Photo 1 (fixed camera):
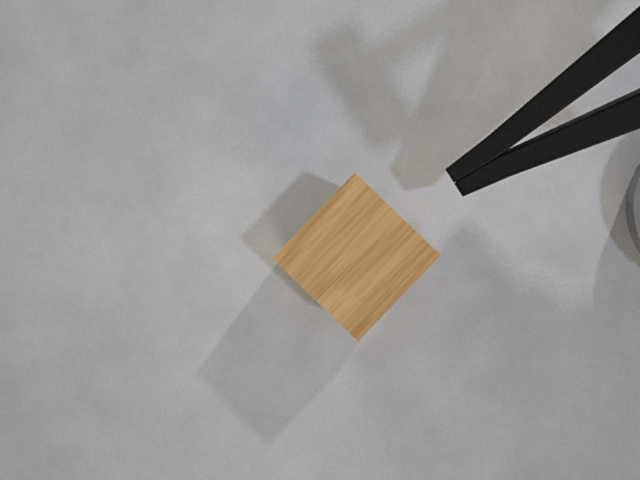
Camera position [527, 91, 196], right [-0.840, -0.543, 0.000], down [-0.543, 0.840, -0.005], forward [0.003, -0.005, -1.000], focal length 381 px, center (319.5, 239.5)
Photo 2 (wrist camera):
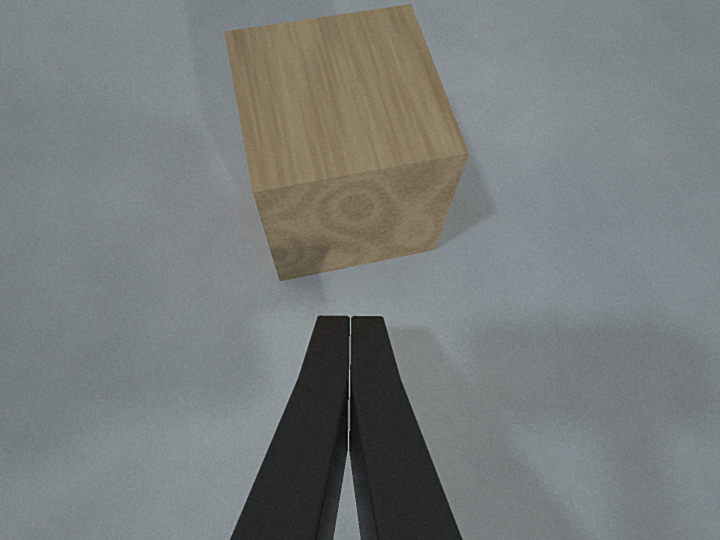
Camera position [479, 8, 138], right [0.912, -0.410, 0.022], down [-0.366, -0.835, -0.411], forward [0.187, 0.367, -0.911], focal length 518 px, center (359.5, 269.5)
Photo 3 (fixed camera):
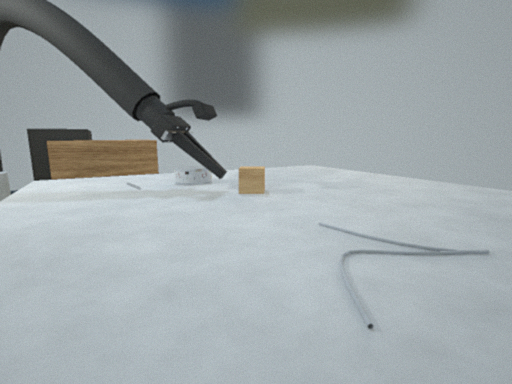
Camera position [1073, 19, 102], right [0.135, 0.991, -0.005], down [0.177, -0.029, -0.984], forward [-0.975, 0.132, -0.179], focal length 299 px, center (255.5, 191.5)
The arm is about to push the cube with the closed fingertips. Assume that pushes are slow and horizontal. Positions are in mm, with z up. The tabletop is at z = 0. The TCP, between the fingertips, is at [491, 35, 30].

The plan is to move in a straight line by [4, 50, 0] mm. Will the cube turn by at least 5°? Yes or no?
Yes
